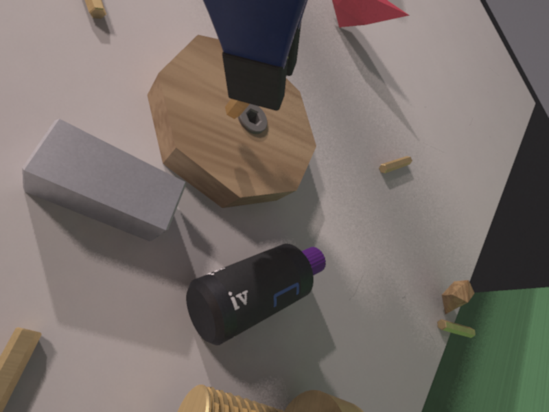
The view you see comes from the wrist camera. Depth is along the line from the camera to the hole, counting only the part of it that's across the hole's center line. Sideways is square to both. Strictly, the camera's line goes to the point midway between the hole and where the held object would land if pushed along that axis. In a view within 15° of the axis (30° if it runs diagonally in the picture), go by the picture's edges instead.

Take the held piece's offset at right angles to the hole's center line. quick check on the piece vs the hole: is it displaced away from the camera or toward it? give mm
toward the camera, 14.1 mm
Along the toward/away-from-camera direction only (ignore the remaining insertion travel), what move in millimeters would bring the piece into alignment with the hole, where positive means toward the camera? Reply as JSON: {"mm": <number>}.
{"mm": -14.1}
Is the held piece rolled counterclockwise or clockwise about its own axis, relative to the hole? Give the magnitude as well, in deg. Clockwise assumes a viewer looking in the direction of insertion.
clockwise, 11 degrees
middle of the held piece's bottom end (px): (232, 112)
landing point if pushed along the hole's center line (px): (222, 121)
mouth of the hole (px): (254, 116)
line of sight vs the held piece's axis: 41 degrees
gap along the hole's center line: 7.4 mm
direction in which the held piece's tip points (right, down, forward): [-0.52, 0.30, 0.80]
